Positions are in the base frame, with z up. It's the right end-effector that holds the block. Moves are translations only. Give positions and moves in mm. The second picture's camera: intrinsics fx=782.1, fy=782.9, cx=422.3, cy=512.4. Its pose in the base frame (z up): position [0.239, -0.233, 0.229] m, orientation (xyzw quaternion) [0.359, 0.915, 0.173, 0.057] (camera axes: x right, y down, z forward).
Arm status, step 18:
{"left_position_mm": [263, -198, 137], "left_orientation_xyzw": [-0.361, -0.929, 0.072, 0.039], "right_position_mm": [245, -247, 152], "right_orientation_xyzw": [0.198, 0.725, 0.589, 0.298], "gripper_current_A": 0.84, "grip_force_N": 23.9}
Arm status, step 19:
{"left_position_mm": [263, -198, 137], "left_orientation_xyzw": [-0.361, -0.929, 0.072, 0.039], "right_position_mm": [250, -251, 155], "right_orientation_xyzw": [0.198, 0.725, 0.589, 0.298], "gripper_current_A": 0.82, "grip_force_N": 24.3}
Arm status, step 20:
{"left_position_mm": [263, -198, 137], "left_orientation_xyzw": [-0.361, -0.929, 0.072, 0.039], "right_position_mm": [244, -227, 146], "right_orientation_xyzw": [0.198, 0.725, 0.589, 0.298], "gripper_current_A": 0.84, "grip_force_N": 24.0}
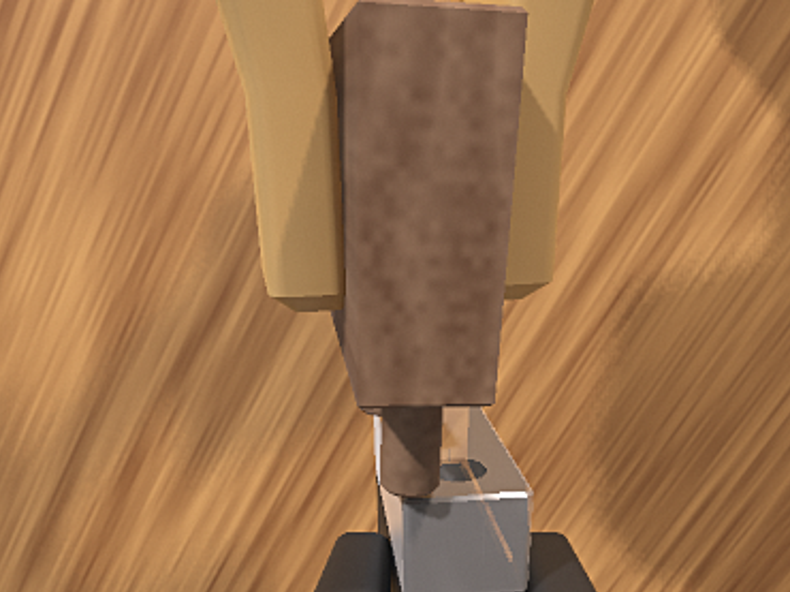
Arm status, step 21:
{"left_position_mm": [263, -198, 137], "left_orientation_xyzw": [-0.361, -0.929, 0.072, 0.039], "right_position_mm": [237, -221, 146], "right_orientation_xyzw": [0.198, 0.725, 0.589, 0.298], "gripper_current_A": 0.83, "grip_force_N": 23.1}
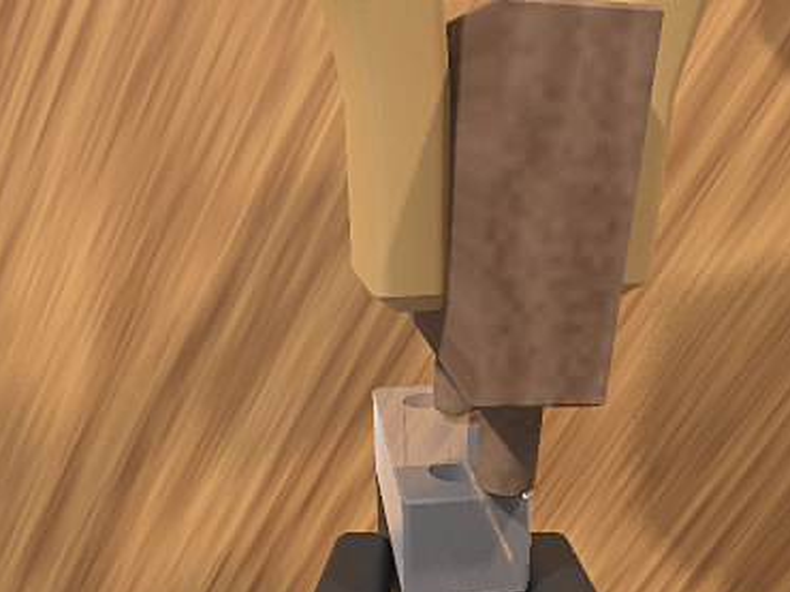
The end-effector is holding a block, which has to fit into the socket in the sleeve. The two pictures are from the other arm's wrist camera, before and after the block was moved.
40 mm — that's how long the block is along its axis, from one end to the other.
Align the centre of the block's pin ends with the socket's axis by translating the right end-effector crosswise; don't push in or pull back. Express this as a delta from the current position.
[2, -3, -7]
